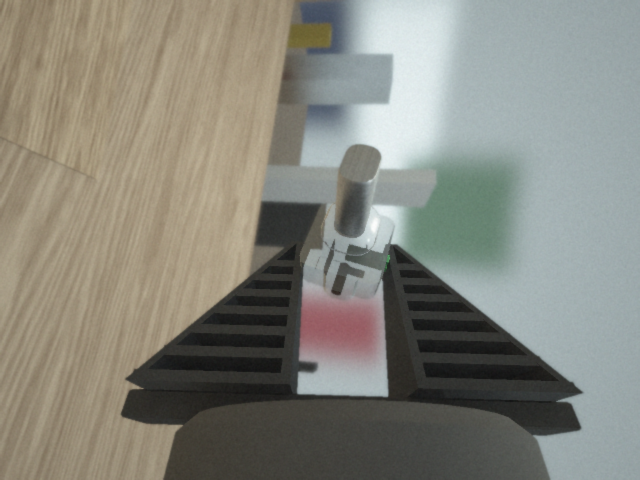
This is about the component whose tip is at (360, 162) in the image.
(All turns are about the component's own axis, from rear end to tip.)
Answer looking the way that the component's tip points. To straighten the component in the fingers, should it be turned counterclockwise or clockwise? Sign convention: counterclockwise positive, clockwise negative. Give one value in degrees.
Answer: -17.0
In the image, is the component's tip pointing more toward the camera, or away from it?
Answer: toward
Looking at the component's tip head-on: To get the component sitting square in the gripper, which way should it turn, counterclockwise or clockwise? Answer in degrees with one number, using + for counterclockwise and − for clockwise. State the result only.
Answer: 17.0
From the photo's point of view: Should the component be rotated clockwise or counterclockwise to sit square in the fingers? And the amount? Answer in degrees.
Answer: 17.0° counterclockwise
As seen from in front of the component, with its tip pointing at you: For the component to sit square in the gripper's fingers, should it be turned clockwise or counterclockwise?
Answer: counterclockwise
